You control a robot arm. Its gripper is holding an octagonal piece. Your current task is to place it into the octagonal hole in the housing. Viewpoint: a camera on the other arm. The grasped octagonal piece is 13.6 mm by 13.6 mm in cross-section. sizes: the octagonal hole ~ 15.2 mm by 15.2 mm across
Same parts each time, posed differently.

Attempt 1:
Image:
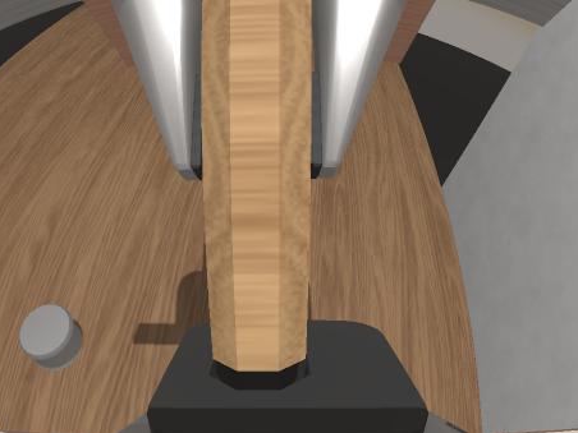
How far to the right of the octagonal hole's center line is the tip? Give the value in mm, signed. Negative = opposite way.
0.0
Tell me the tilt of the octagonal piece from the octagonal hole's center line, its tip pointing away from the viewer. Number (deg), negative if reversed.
0
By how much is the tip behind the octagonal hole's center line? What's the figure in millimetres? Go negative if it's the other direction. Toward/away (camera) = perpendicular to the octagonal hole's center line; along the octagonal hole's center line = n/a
0.0
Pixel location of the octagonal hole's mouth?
(260, 365)

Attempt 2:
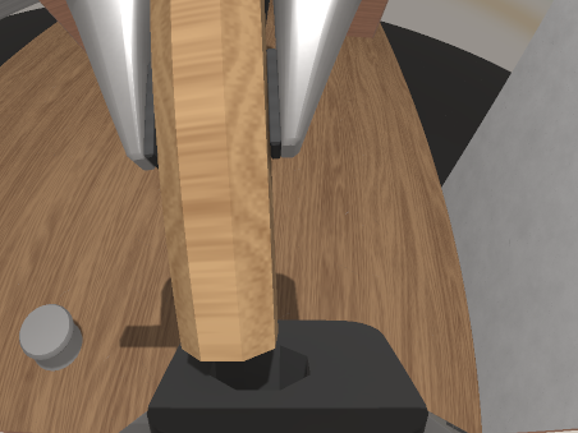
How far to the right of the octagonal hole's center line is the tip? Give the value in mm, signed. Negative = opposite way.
-4.3
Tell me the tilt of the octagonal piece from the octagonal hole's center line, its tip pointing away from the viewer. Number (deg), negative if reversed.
1
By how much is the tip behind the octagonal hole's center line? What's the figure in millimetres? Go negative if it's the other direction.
-0.9
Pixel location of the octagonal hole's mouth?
(260, 365)

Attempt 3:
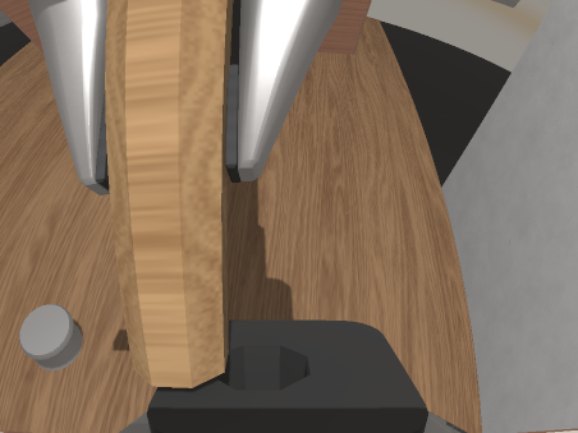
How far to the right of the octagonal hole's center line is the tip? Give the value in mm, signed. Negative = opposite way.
-11.9
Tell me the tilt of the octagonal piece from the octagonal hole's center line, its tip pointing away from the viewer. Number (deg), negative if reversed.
6
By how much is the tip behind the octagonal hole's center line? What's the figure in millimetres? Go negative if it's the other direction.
-1.0
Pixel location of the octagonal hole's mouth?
(260, 365)

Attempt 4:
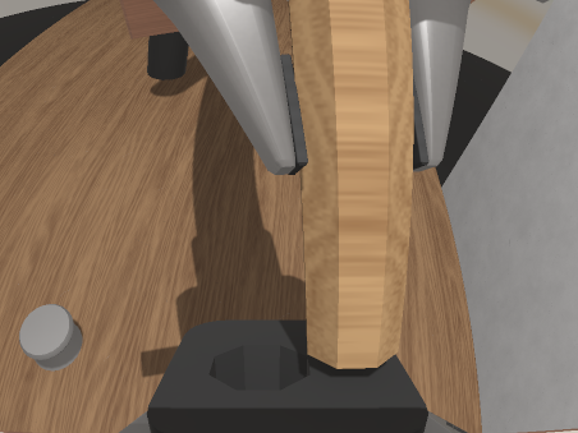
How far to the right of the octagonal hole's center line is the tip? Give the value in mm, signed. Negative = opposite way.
13.9
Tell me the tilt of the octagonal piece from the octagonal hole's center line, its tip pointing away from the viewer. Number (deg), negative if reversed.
8
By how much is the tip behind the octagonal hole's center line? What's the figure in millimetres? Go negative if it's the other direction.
1.3
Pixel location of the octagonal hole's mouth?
(260, 365)

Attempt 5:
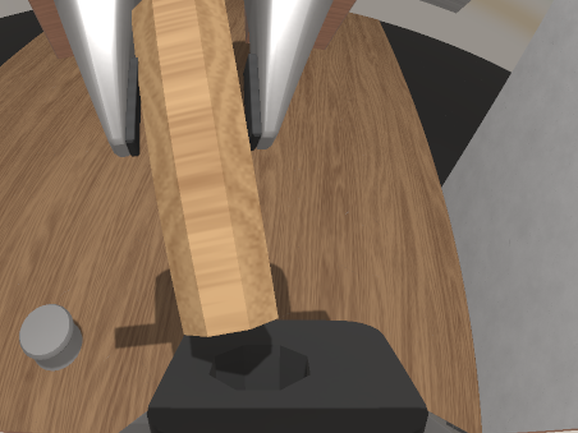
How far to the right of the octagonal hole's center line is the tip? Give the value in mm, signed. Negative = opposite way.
-4.1
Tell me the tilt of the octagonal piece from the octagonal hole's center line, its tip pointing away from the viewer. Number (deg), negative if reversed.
-8
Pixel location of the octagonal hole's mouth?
(260, 365)

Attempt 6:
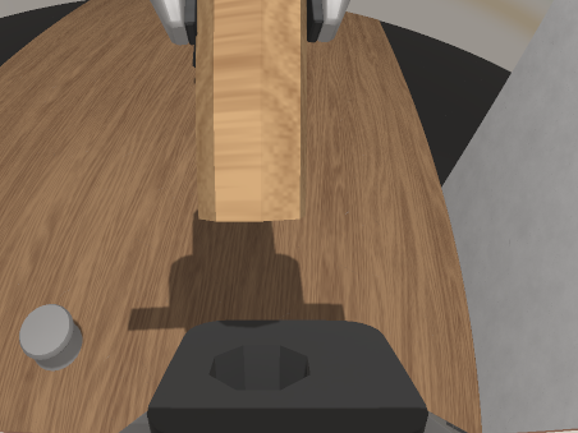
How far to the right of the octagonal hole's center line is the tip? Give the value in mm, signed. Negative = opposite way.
-0.7
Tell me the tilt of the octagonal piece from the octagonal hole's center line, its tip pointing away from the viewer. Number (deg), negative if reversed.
0
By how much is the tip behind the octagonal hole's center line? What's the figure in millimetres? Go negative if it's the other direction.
0.4
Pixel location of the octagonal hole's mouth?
(260, 365)

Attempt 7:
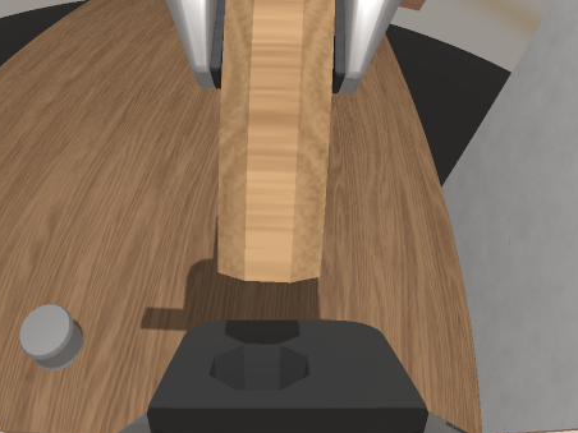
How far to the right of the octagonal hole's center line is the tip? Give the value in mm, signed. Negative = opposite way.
1.6
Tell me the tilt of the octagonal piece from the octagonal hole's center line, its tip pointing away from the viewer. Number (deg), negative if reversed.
0
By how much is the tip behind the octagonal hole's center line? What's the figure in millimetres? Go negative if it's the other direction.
-0.1
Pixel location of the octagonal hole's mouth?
(260, 365)

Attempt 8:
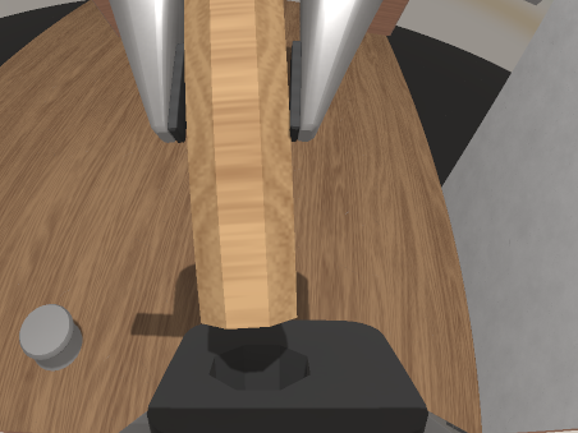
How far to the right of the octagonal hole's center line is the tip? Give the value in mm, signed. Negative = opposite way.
-1.5
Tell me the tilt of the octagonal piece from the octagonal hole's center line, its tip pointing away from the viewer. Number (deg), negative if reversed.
-6
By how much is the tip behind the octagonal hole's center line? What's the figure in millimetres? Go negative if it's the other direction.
0.5
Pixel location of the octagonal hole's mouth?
(260, 365)
